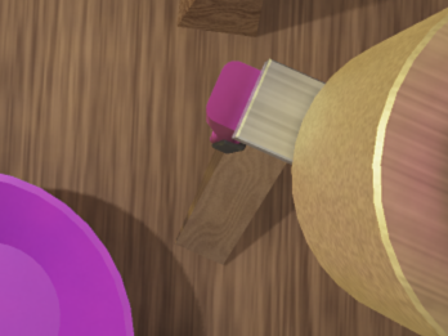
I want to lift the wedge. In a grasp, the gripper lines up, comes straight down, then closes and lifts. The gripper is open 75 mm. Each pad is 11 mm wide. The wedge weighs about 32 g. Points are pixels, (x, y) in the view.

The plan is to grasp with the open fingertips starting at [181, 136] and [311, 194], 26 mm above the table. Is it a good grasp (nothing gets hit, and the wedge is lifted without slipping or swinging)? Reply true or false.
true
